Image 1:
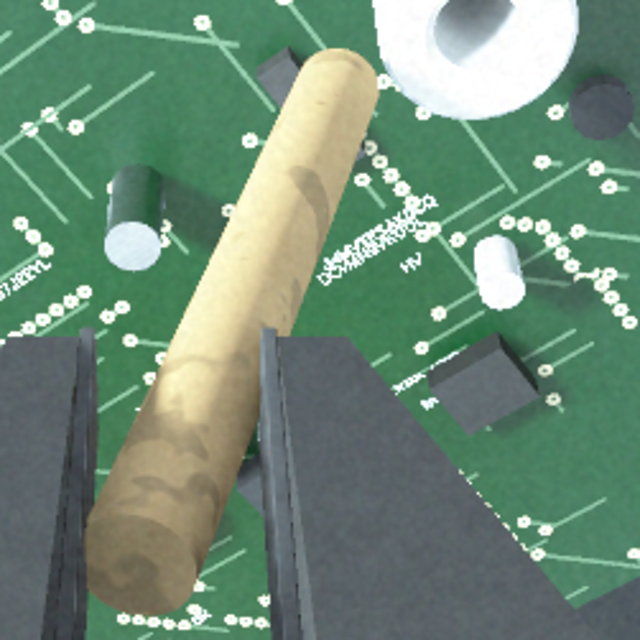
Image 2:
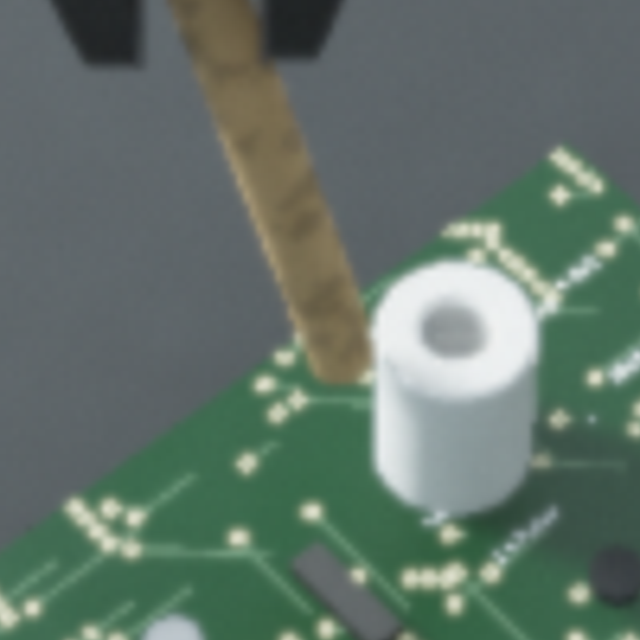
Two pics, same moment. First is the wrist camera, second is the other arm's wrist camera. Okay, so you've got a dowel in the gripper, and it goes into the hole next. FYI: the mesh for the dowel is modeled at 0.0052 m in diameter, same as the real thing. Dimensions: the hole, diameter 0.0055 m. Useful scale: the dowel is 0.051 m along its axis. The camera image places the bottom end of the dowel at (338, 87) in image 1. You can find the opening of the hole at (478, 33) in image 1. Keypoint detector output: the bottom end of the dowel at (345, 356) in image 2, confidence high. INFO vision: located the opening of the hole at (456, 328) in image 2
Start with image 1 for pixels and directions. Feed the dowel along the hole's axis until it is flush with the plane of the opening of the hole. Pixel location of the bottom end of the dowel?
(337, 76)
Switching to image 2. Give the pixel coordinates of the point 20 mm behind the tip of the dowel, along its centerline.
(282, 192)
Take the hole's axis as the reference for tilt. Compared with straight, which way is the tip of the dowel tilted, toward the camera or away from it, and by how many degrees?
Toward the camera, 2°
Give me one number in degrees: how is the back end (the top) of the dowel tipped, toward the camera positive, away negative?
-2°
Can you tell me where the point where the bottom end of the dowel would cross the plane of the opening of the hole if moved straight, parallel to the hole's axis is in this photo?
(345, 368)
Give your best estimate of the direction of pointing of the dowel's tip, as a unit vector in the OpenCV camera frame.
[0.17, 0.68, 0.71]
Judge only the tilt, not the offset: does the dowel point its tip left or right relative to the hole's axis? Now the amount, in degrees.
12° right
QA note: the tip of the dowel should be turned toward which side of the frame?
Left
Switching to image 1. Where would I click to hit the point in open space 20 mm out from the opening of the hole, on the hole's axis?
(515, 190)
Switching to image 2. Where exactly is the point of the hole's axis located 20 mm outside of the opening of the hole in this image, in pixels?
(460, 170)
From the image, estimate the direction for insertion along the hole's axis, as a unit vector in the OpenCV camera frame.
[-0.04, 0.66, 0.75]
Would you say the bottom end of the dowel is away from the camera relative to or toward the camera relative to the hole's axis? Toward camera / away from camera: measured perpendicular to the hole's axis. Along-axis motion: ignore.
Toward
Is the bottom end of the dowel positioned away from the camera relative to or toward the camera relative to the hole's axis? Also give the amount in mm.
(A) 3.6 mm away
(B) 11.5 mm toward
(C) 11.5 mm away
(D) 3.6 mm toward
D
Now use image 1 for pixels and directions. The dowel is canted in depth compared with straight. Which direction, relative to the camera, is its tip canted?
Away from the camera
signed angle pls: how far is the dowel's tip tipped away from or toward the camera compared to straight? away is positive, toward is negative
+6°
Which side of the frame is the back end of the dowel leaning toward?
Left
